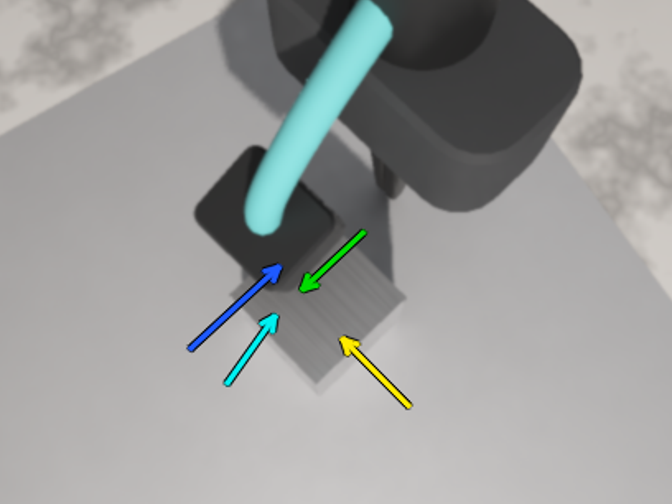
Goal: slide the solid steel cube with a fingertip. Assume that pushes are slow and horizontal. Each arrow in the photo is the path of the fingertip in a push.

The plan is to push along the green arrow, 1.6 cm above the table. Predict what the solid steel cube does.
It slides, and turns counterclockwise by about 20° (seen from above).
